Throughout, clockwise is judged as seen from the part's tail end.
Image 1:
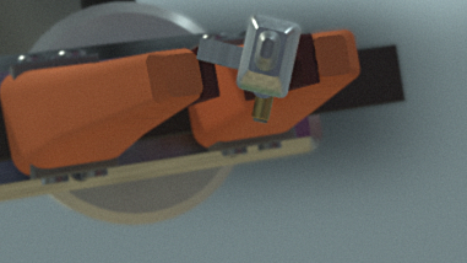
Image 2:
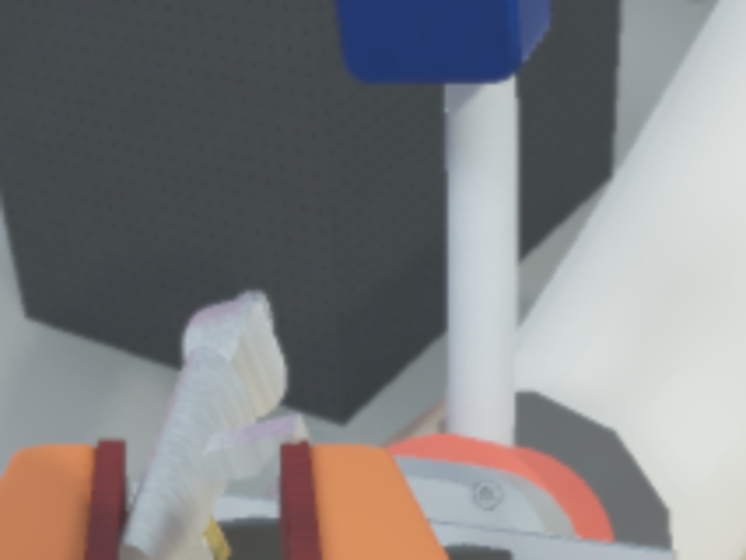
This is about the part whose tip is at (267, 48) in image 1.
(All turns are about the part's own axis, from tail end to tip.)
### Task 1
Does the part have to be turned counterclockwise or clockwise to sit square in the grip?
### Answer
clockwise
